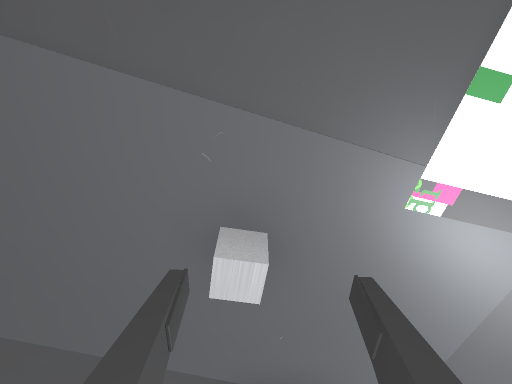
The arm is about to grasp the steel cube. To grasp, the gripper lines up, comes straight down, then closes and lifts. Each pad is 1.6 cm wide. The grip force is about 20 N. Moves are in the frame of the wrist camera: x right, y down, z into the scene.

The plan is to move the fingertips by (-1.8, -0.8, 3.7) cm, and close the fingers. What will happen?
It's held firmly, and lifts cleanly.

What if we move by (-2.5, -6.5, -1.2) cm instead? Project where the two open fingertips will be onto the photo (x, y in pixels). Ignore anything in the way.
(127, 146) and (304, 153)

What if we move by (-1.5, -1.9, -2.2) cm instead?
(141, 250) and (332, 258)

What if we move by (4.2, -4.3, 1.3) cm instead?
(271, 194) and (420, 200)

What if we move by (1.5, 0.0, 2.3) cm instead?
(223, 268) and (363, 273)

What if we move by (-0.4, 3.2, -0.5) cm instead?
(178, 350) and (347, 356)

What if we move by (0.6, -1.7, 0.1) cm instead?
(201, 246) and (362, 252)
